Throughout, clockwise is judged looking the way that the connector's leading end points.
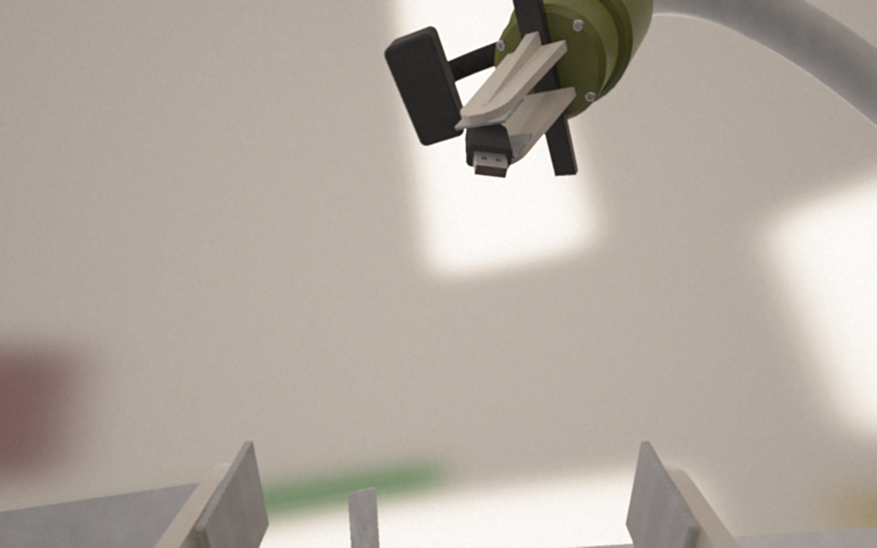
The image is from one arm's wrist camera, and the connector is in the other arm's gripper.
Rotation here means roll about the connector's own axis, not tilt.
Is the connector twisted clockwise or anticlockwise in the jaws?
Anticlockwise
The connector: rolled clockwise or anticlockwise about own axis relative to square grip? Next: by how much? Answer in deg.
27.2° anticlockwise
